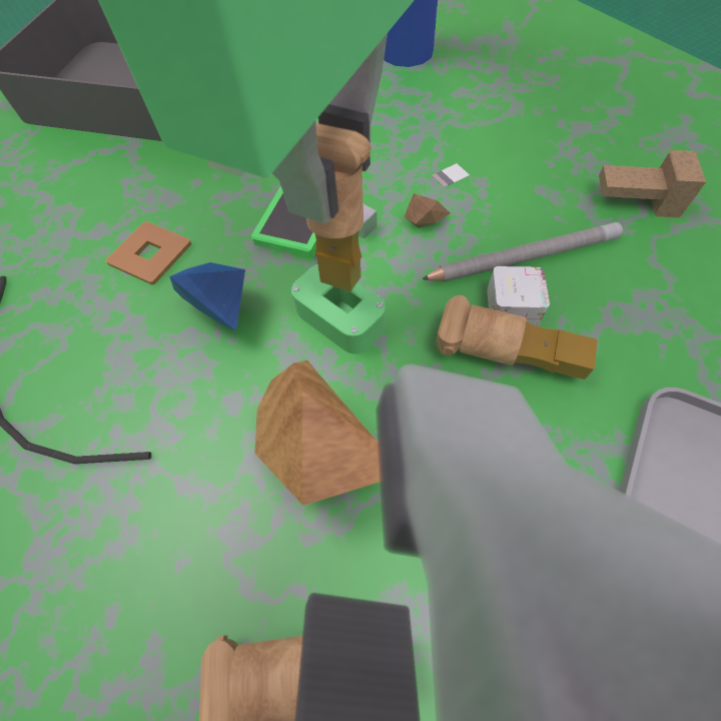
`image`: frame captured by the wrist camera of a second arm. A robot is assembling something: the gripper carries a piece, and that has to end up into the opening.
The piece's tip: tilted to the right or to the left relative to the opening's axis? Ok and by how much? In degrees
1° left
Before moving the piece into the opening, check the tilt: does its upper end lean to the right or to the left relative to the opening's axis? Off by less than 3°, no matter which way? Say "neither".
neither
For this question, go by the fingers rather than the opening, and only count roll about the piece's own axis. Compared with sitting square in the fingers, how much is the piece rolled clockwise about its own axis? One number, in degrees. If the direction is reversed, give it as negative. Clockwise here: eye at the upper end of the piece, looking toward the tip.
0
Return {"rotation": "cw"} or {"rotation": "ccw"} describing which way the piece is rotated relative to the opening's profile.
{"rotation": "ccw"}
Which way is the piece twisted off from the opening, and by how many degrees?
Counterclockwise, 16°
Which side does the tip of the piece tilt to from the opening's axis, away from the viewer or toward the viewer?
Toward
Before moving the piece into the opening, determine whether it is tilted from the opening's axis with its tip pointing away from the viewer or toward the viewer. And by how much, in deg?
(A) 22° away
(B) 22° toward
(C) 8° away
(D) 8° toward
D
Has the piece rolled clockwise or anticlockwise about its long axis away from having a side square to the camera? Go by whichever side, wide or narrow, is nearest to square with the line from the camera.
Clockwise
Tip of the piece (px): (340,280)
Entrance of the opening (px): (342,297)
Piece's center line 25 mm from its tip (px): (337,247)
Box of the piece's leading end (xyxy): [321, 269, 360, 291]
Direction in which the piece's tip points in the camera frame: [0.03, 0.61, 0.79]
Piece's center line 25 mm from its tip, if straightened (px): (337,251)
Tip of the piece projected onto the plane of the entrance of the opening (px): (342,297)
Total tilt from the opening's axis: 8°
